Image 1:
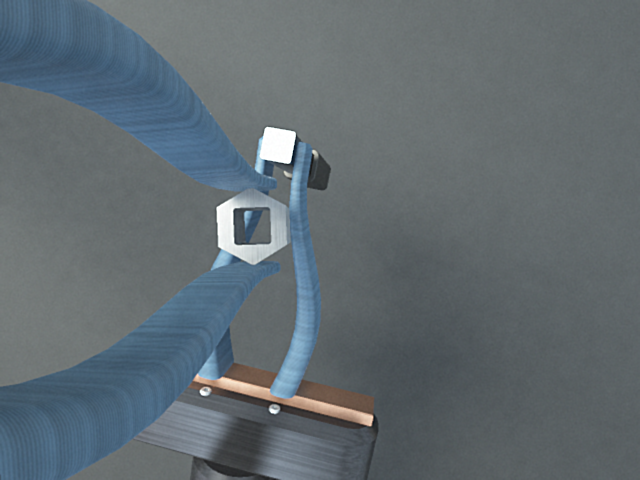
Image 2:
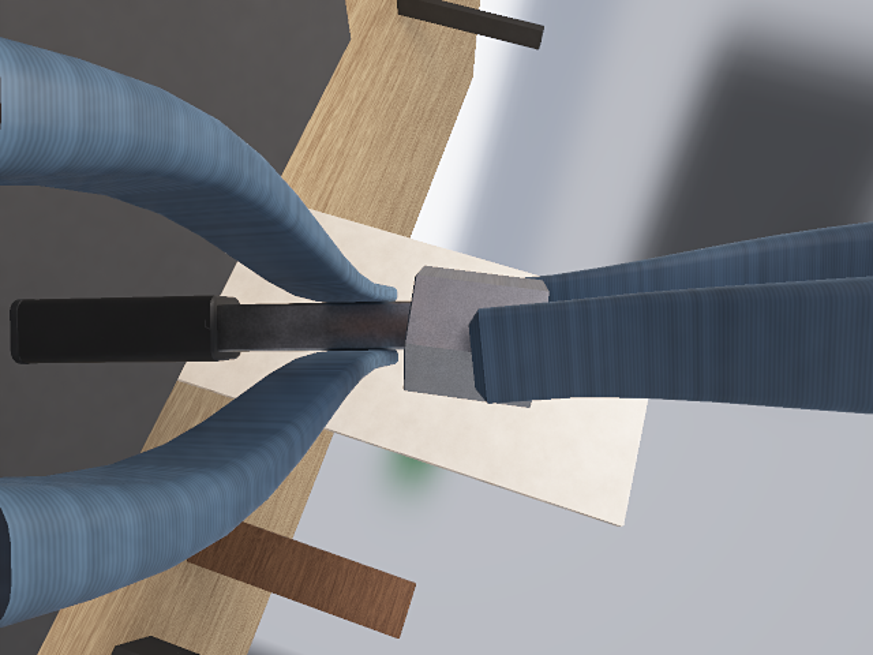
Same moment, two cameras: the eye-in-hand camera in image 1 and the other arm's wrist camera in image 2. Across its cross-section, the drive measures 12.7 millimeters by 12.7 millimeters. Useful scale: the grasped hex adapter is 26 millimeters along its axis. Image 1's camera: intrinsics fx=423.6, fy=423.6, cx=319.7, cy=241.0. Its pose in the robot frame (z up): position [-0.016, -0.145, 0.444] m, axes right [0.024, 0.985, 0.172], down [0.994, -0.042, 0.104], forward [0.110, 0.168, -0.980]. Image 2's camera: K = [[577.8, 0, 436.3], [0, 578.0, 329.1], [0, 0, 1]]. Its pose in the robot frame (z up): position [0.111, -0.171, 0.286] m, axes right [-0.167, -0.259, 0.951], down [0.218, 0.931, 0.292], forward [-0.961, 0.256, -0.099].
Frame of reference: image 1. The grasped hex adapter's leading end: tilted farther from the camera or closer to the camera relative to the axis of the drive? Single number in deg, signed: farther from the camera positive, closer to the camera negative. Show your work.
If it were straight, the grasped hex adapter would be seen about 16° from end-on
It's seen about 7° from end-on
Its rear end leans 16 - 7 = 9° closer to the camera, so its leading end points farther from the camera
Final answer: 9
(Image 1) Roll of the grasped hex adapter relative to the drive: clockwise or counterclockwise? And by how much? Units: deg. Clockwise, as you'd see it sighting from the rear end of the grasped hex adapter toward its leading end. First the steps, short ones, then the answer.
Across its leading end, its midline runs from (259, 195) to (262, 257)
Matched to the drive, that would run from (267, 195) to (255, 257)
So it's rolled about 13° counterclockwise
Final answer: counterclockwise, 13°
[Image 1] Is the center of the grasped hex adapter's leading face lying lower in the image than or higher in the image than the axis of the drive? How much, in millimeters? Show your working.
Leading end at (260, 226), drive at (277, 145)
Gap along the axis ≈ 3.1 mm
Pushed straight on, it lands at (263, 226)
Its miss has a component of 81.5 px down in the image
Scale that way ≈ 2.42 px/mm
Offset = 81.5 / 2.42 = 33.7 mm
Final answer: lower, 33.7 mm
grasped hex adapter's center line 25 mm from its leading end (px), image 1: (252, 226)
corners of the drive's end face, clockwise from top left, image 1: (265, 127), (295, 132), (289, 163), (260, 157)
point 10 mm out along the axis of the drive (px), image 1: (271, 140)
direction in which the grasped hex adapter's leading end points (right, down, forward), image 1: [-0.02, -0.03, 1.00]
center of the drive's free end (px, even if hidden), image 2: (420, 325)
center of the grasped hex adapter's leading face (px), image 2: (413, 326)
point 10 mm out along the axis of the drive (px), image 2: (457, 324)
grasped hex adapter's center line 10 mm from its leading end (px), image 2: (460, 332)
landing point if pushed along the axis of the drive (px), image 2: (398, 326)
